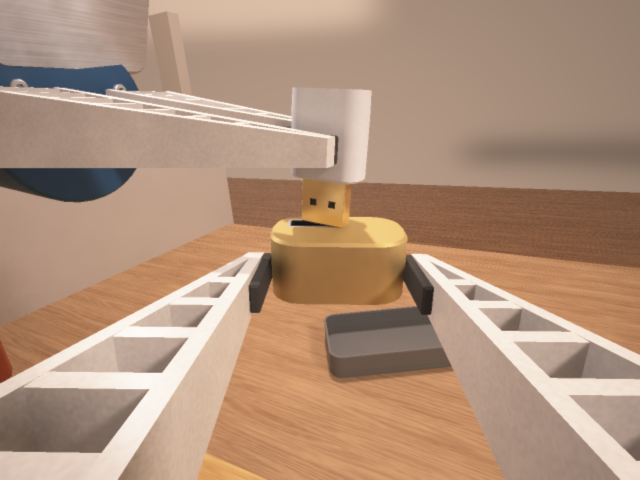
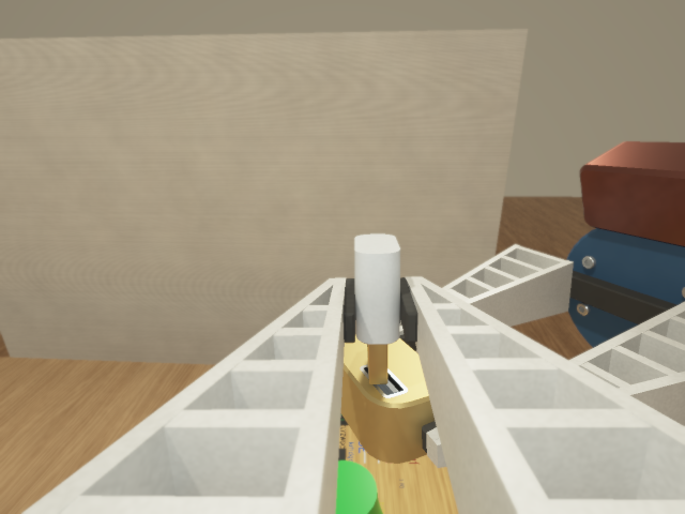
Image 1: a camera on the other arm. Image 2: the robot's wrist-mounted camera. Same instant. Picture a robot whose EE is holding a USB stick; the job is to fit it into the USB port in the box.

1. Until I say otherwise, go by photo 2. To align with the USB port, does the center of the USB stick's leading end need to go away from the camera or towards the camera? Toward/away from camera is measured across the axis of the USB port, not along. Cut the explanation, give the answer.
Towards
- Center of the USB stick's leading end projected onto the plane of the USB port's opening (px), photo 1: (325, 223)
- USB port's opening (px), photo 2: (382, 378)
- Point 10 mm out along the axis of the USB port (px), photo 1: (313, 186)
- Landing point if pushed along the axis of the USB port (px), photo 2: (377, 372)
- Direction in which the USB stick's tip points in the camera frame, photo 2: [0.03, 0.96, 0.27]
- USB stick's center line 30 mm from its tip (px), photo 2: (376, 255)

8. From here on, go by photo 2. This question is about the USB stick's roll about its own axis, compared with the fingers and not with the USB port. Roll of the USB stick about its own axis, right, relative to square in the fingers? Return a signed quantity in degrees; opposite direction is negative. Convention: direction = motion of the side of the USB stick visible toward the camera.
0

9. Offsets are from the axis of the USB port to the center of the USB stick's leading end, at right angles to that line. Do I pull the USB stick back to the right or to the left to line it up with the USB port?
right

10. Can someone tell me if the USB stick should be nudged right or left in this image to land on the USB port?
It should be nudged right.
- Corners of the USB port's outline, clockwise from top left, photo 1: (291, 220), (336, 220), (337, 226), (289, 226)
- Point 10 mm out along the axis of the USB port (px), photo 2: (383, 342)
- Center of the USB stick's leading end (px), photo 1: (325, 222)

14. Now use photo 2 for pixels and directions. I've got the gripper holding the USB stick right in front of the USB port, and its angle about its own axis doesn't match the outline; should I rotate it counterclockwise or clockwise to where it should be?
Rotate it 25° counterclockwise.

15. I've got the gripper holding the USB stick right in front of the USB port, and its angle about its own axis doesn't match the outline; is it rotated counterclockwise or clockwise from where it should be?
It's rotated 25° clockwise from where it should be.
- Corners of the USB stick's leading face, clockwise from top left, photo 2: (367, 358), (384, 358), (387, 385), (368, 385)
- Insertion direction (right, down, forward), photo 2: [0.02, 0.95, 0.30]
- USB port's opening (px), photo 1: (313, 223)

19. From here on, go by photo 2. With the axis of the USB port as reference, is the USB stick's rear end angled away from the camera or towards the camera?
Away

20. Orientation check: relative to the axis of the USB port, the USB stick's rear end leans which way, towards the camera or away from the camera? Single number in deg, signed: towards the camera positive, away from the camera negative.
-2
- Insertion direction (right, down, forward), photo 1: [-0.01, 0.93, 0.36]
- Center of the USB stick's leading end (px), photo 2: (377, 371)
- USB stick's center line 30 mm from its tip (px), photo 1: (330, 102)
